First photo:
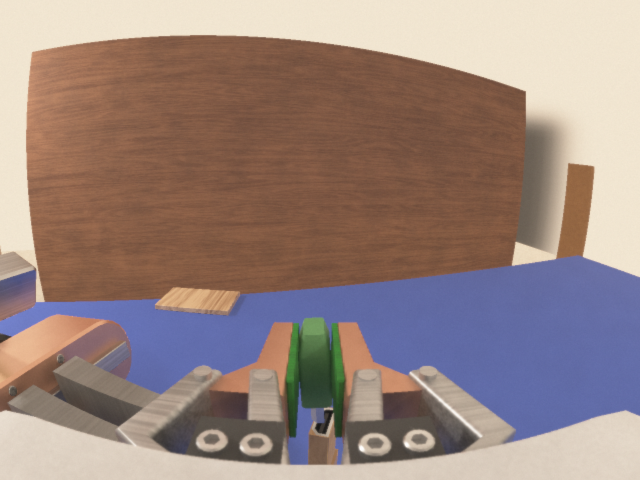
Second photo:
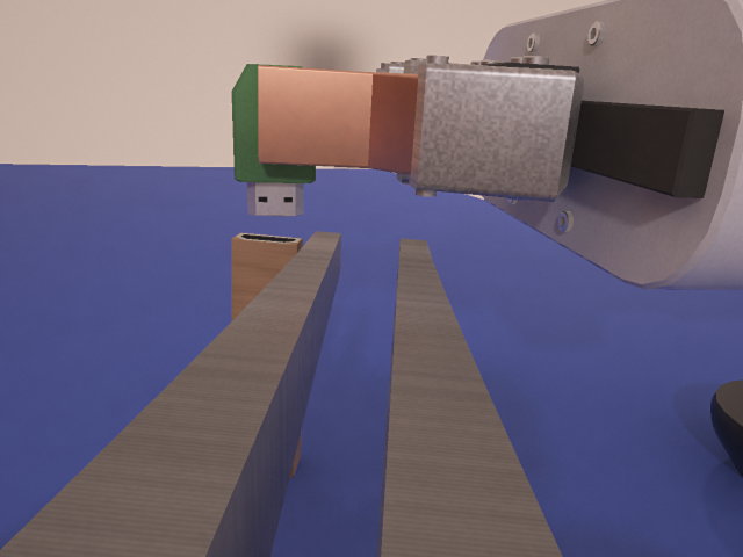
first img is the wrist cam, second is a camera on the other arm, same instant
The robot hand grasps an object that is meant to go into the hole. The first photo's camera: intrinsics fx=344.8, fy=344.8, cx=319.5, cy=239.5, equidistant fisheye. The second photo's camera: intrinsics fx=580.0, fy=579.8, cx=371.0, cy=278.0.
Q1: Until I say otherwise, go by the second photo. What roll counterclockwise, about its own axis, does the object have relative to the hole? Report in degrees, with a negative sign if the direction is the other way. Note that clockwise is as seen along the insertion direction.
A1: +14
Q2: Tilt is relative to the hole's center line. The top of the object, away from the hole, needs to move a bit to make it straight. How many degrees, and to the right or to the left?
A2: 2° to the right
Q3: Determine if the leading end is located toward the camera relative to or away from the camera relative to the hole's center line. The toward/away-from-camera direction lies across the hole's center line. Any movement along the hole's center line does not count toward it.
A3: toward
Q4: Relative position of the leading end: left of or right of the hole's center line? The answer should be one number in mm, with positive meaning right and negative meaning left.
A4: +2
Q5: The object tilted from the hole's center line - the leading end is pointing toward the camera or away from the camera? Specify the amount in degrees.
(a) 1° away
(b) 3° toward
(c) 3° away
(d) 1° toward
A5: c
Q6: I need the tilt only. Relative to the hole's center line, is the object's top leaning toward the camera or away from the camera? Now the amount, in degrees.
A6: toward, 3°
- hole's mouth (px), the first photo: [324, 421]
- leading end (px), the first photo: [317, 410]
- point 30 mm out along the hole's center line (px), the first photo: [326, 357]
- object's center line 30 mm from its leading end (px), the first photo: [314, 341]
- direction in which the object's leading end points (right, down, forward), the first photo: [0.03, 0.98, 0.21]
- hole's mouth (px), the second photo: [267, 238]
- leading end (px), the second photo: [275, 214]
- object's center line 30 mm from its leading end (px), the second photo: [274, 90]
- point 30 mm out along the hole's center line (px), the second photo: [269, 120]
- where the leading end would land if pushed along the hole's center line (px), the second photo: [275, 241]
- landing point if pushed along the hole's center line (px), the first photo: [317, 424]
